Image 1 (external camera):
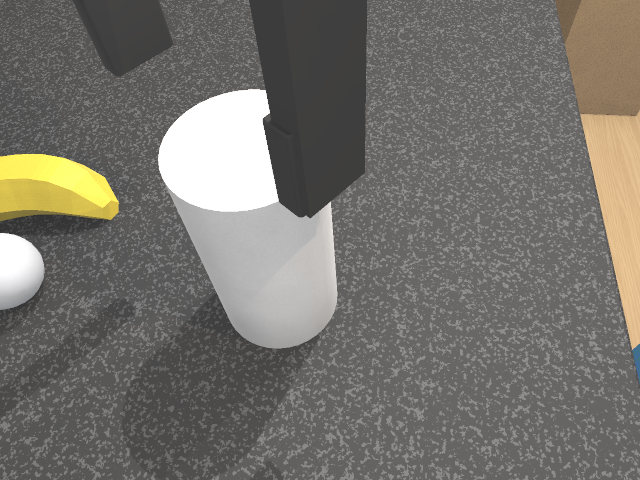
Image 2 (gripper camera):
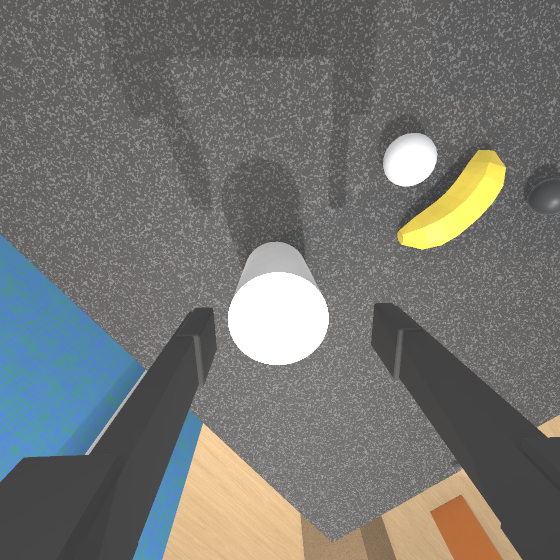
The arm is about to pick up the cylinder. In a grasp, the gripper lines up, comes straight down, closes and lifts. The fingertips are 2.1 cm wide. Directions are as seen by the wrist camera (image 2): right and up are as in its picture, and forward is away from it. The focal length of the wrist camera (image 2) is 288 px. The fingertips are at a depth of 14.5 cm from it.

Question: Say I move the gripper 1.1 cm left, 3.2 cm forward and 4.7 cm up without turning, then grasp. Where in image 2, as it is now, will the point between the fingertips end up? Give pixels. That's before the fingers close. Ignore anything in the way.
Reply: [274, 241]

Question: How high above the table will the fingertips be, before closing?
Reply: 6.6 cm

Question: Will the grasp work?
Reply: No

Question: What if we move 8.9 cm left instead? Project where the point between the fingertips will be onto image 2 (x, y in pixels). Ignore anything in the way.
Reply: [116, 327]

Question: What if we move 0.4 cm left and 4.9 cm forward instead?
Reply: [284, 315]

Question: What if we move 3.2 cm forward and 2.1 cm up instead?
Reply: [291, 284]

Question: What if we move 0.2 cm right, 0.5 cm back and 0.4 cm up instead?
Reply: [298, 320]

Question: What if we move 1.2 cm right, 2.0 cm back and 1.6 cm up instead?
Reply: [323, 296]

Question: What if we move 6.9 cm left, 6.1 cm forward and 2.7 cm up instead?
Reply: [193, 275]

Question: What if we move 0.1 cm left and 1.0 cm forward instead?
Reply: [292, 324]

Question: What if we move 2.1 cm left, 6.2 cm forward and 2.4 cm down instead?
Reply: [260, 347]
